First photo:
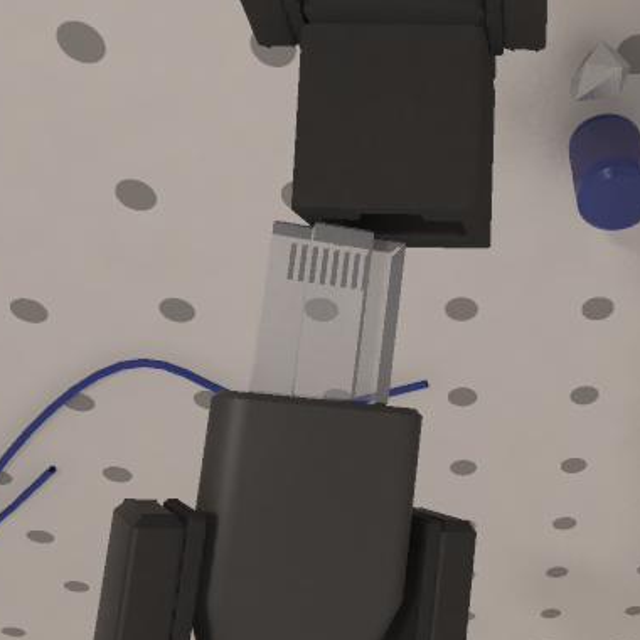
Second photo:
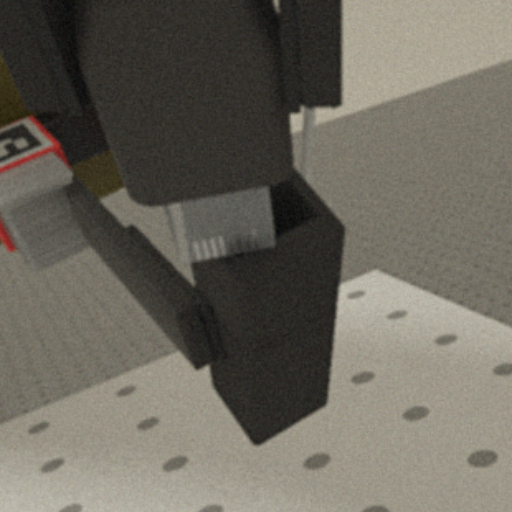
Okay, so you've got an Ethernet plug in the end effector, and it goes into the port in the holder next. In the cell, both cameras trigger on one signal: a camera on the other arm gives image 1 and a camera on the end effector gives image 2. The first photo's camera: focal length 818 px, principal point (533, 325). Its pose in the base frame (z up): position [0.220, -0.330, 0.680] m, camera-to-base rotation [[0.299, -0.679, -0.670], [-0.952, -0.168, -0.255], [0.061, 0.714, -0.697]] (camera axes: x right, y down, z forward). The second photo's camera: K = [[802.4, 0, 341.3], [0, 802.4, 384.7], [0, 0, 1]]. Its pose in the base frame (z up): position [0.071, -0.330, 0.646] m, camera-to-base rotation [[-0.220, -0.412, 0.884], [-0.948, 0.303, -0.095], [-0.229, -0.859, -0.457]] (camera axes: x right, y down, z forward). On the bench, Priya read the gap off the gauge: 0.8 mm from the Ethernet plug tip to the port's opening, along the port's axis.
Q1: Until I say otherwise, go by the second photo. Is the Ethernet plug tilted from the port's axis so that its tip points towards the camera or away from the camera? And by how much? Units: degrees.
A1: 1° away
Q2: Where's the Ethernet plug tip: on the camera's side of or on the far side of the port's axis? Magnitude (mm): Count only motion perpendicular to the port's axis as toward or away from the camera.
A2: 3.1 mm to the camera's side
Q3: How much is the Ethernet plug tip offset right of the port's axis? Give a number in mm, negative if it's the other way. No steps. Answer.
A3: -4.9
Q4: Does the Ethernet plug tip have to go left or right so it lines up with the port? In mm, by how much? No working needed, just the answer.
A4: 4.9 mm right
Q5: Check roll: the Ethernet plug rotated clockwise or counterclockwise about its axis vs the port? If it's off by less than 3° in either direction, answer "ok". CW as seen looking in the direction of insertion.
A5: clockwise
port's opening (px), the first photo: (399, 229)
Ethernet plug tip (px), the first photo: (337, 237)
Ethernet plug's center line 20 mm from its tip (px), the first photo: (309, 456)
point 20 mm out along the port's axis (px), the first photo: (390, 449)
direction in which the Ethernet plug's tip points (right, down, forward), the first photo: [0.09, -0.99, 0.13]
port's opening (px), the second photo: (263, 217)
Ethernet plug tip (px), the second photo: (224, 234)
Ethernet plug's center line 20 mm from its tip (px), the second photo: (197, 113)
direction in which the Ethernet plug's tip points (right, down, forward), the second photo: [0.00, 0.44, 0.90]
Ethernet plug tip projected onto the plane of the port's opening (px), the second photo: (224, 238)
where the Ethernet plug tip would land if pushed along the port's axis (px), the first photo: (337, 229)
